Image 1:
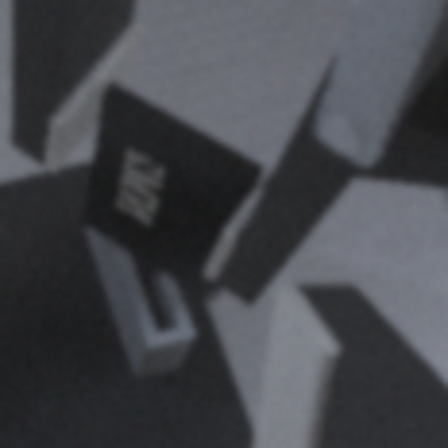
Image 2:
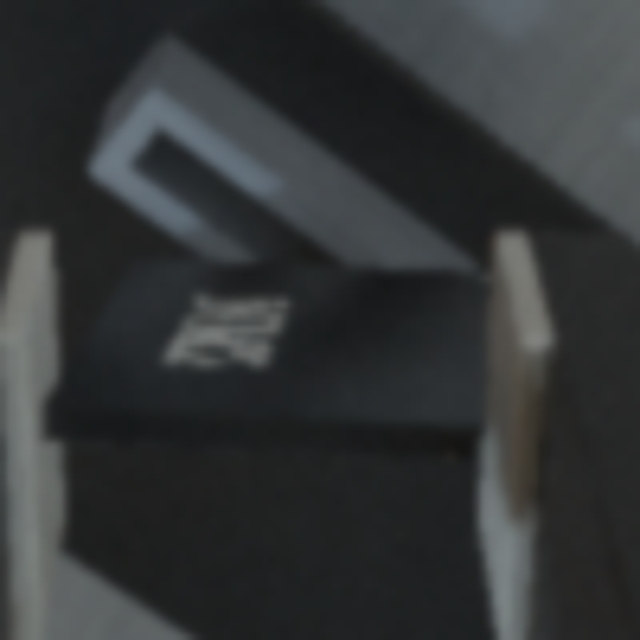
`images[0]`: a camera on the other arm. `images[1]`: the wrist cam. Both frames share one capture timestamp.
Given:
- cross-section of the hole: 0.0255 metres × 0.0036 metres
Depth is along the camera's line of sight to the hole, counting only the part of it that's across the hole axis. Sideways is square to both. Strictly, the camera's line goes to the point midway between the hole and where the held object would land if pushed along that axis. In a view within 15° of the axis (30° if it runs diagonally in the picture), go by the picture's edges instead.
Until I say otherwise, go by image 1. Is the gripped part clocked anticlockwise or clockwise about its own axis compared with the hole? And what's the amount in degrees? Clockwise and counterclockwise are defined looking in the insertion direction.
37° anticlockwise
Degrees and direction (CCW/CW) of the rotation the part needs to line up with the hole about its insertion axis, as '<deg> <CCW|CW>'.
37 CW
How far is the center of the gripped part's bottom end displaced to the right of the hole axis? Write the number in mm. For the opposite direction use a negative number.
1.2
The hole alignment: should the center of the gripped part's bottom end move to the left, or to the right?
Left
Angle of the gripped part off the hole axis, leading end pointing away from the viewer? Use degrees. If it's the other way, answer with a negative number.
-7
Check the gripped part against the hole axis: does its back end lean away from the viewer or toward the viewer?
Away
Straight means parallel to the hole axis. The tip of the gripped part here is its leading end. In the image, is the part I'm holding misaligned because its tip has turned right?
Yes
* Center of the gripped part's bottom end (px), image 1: (150, 258)
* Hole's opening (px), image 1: (142, 257)
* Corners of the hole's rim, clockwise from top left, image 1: (106, 190), (128, 184), (179, 328), (156, 333)
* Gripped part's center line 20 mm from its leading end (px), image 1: (169, 180)
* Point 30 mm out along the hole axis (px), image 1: (175, 162)
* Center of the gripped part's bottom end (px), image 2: (315, 278)
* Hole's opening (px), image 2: (293, 256)
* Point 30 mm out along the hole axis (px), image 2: (288, 446)
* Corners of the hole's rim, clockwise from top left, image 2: (158, 125), (455, 343), (421, 381), (126, 166)
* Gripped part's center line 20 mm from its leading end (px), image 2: (283, 368)
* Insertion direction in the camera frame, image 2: [0.01, -0.43, 0.90]
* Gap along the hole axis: 2.6 mm
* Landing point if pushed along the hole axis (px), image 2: (315, 265)
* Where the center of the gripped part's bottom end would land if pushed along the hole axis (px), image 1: (148, 265)
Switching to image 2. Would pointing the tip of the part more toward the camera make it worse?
No
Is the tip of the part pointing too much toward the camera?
No
